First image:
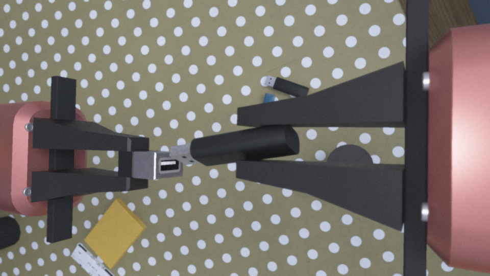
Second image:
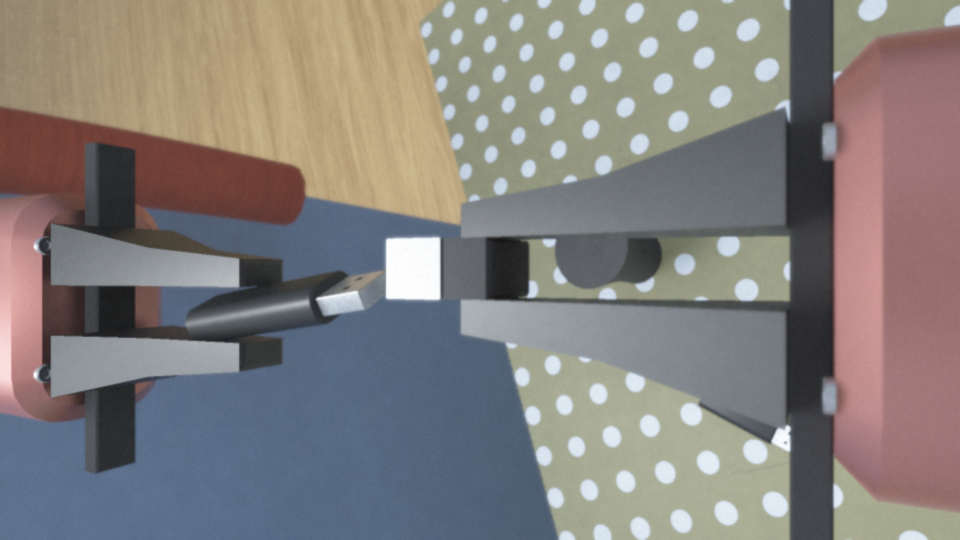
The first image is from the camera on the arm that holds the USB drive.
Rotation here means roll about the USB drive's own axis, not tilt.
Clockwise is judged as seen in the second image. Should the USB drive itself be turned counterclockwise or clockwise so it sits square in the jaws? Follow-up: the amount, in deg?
22 degrees clockwise
